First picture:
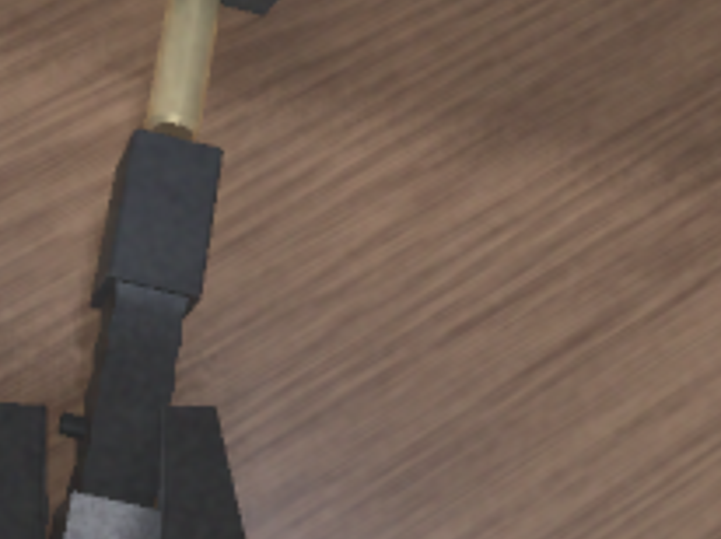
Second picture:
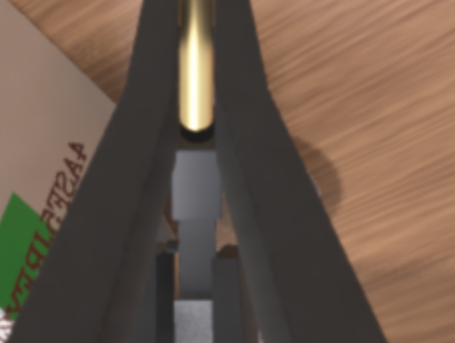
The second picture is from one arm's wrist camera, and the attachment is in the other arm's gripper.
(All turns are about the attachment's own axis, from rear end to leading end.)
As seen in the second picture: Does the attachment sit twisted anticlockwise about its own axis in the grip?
Yes
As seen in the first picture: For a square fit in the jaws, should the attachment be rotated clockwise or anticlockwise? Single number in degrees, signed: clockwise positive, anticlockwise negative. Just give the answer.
-10
